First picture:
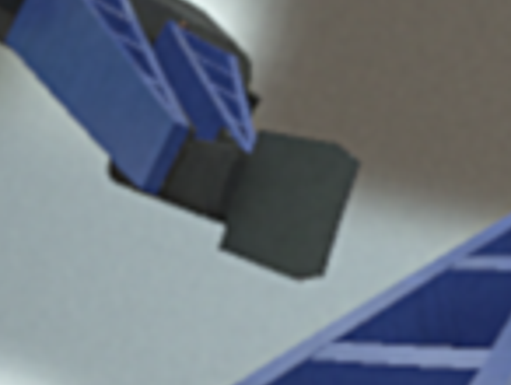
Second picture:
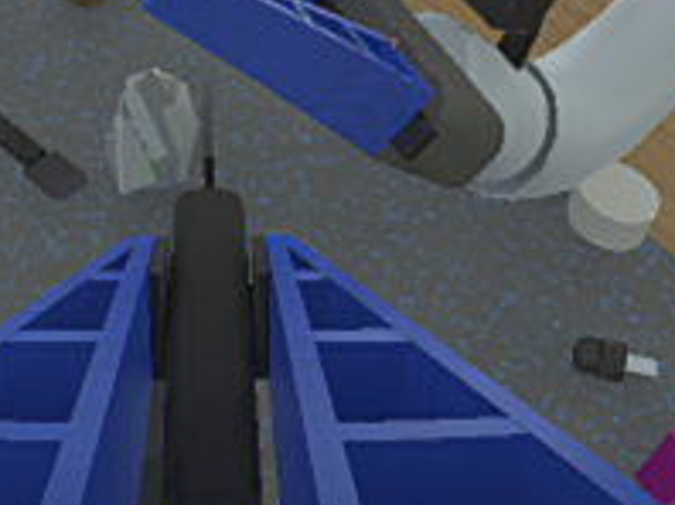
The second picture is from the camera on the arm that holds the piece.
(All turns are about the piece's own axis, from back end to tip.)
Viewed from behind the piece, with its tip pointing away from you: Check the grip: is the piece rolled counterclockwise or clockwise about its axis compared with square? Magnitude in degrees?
0°

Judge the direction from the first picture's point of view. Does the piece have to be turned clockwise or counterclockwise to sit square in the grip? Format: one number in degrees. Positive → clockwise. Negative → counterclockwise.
0
